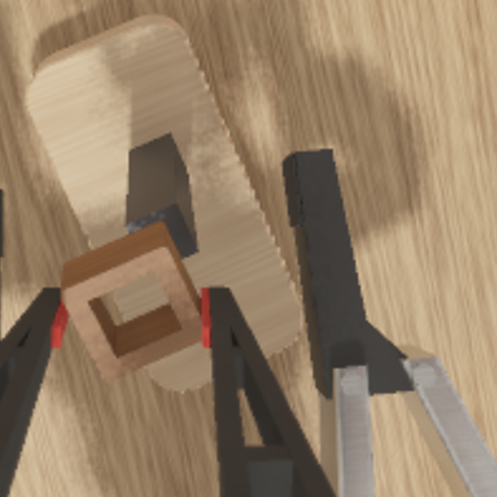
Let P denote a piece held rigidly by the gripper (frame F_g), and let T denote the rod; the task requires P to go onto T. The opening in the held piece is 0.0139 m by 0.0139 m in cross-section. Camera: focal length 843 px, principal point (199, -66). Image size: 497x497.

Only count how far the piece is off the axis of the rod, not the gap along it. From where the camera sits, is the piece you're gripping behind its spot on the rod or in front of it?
Behind
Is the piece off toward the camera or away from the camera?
away from the camera
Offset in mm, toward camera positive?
-3 mm
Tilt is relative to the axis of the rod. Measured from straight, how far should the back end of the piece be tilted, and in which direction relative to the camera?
6°, toward the camera
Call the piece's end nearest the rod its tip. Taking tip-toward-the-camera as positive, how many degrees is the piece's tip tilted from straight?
6 degrees
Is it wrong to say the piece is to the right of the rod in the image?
Yes
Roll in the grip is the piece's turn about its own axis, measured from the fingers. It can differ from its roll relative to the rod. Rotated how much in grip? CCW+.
+23°
